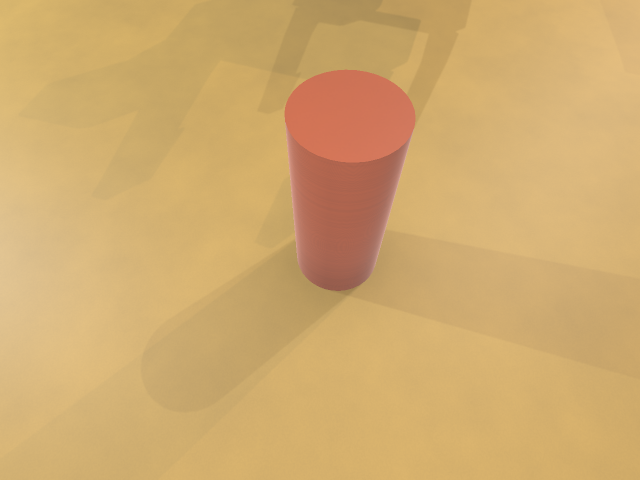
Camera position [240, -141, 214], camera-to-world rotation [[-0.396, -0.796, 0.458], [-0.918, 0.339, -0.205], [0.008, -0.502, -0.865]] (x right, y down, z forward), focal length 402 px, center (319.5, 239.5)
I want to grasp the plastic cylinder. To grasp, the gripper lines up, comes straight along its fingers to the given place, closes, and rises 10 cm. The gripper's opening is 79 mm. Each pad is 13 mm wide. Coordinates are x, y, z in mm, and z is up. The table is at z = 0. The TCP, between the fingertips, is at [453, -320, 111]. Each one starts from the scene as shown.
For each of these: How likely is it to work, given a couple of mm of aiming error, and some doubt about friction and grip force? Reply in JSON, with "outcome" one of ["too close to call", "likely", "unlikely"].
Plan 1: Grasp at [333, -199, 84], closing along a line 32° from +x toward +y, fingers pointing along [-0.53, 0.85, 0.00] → {"outcome": "likely"}
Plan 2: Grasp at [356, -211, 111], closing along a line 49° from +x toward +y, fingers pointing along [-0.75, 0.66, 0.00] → {"outcome": "unlikely"}
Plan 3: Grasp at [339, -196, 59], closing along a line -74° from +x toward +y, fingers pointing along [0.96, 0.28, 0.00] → {"outcome": "likely"}
